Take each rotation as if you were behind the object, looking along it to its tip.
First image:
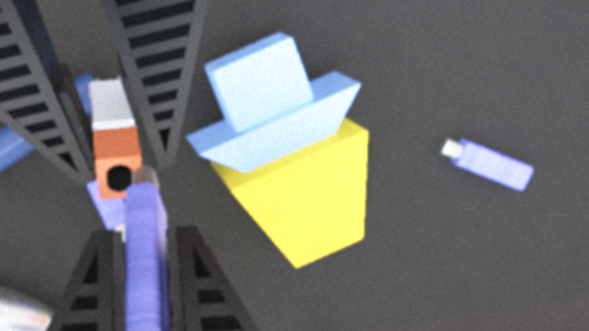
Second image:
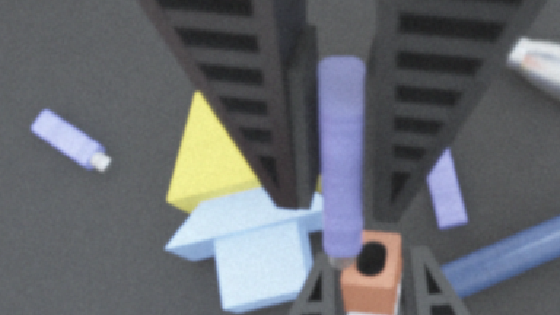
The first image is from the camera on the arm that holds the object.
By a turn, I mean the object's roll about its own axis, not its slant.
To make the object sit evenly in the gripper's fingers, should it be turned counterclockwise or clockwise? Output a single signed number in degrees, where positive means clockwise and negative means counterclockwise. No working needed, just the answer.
13
